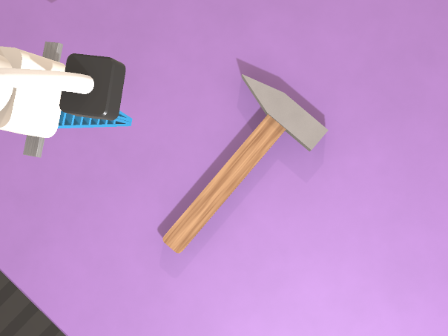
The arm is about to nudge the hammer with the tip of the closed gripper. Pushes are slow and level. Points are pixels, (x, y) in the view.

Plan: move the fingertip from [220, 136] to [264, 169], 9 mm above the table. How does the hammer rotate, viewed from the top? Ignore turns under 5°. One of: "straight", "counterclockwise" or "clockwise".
counterclockwise
